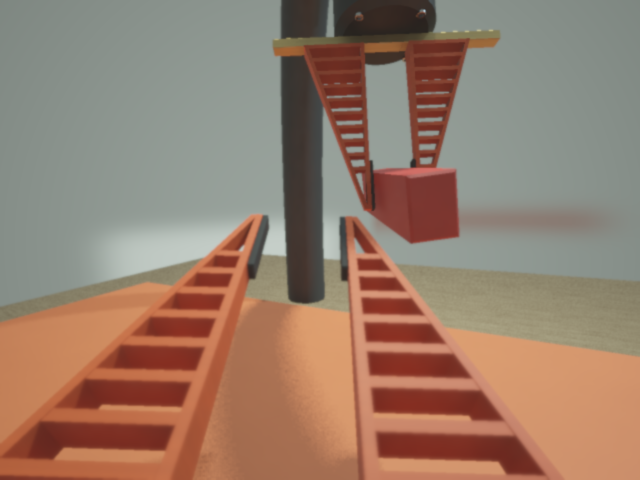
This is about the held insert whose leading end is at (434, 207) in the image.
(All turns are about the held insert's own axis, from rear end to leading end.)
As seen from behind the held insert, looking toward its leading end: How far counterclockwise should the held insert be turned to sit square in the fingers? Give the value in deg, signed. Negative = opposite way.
6

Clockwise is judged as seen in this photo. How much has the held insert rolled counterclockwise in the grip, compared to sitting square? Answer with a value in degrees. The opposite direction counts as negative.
6

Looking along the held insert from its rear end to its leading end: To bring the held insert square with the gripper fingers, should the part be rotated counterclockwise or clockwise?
Counterclockwise
